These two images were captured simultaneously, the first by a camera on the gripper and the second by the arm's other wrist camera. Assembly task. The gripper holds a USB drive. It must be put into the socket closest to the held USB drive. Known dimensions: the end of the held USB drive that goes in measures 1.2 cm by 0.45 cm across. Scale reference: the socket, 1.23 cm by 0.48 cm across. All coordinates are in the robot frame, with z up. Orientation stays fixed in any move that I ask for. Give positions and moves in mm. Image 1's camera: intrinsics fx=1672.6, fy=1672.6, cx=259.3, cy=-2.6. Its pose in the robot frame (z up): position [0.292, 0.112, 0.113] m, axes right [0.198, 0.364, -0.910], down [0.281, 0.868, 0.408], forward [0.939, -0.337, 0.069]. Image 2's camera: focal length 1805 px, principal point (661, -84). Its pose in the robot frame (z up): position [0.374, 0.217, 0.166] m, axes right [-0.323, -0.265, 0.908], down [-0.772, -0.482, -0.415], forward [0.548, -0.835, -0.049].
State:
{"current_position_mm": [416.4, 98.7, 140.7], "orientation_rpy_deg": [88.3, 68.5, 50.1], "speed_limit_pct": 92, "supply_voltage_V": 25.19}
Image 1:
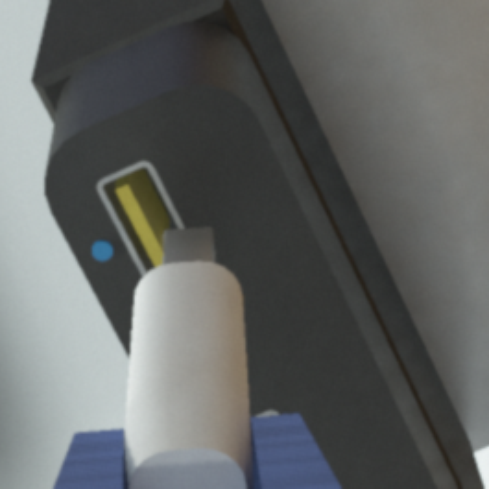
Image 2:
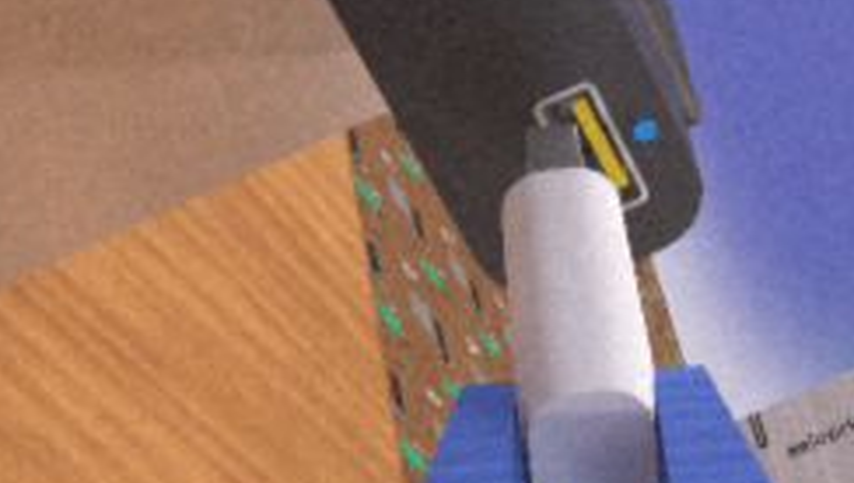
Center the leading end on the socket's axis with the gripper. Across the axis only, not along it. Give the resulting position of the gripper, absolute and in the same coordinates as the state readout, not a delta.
[414.5, 96.1, 143.5]

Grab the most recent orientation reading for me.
[88.3, 68.5, 50.1]
